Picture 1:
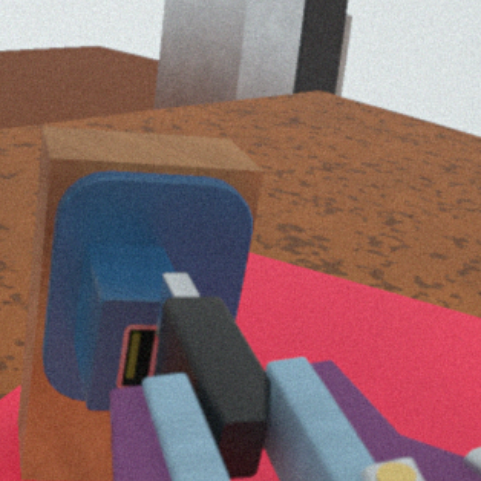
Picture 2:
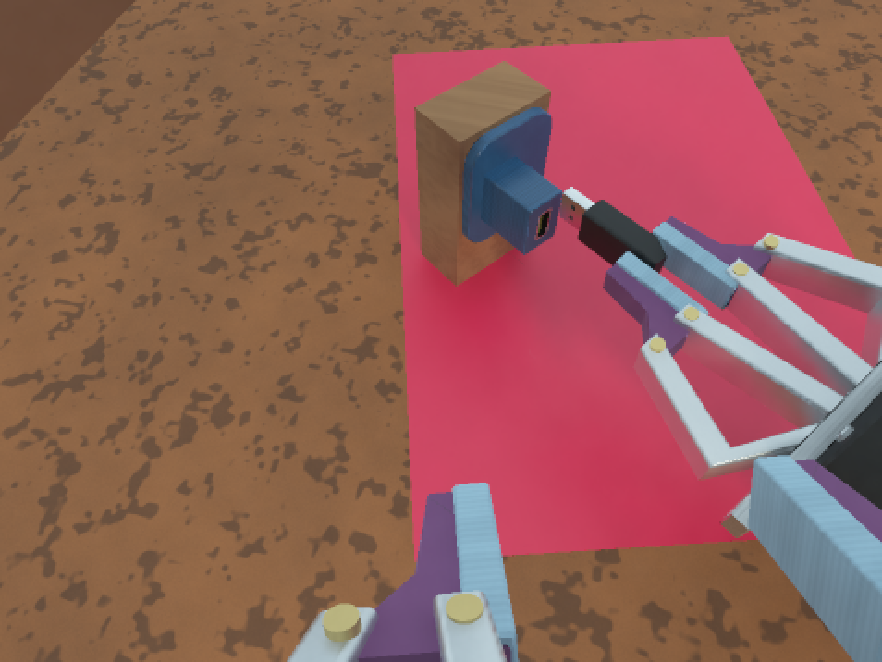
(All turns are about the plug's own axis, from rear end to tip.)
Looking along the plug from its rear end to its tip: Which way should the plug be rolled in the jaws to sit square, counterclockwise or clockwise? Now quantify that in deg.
6.7° counterclockwise
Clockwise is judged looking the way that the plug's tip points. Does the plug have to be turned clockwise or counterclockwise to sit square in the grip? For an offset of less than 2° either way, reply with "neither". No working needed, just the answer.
counterclockwise
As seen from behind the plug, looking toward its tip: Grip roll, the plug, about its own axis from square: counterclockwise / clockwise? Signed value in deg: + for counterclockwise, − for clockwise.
-6.7
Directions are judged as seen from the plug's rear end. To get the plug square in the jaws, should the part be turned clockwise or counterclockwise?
counterclockwise
